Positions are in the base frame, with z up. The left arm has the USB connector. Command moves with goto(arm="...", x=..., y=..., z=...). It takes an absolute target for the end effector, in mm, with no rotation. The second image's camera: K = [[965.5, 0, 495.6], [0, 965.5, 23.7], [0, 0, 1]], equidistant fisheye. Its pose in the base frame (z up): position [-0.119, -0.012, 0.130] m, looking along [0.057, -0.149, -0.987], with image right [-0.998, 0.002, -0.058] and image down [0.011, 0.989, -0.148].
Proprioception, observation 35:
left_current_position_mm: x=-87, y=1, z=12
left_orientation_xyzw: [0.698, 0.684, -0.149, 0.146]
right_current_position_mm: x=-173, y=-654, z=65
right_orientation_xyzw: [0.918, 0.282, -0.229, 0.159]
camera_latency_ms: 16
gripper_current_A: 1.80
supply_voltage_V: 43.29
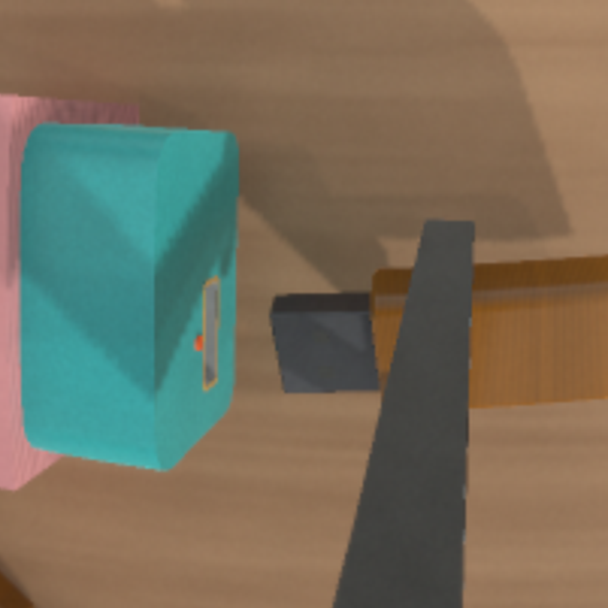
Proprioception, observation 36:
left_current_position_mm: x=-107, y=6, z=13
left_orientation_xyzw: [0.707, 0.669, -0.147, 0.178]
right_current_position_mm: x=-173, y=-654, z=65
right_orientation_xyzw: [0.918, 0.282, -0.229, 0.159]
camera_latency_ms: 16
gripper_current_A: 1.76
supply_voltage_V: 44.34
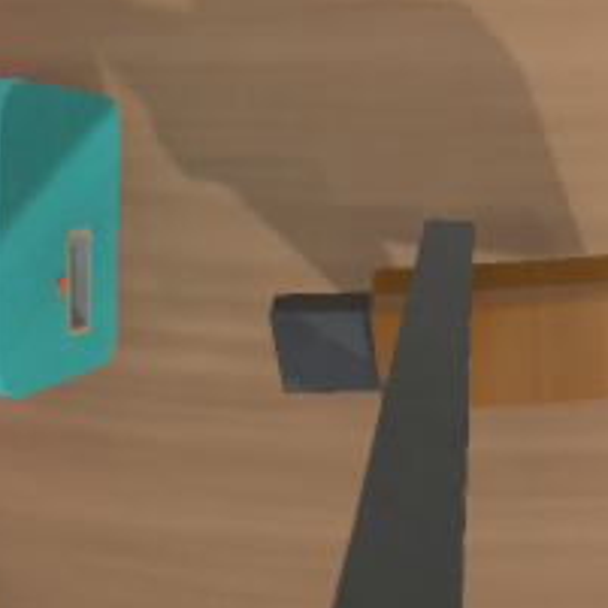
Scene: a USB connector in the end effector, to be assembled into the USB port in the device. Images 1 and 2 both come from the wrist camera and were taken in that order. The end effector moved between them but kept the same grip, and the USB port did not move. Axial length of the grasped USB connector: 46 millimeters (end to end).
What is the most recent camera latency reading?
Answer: 16 ms
